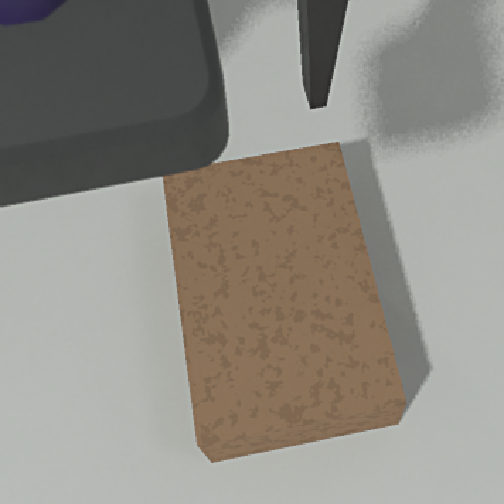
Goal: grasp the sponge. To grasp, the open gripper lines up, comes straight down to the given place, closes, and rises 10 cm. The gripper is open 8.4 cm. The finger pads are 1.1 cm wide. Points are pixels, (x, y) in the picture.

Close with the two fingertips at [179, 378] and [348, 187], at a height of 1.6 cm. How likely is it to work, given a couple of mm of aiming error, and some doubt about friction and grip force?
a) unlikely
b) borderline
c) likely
a
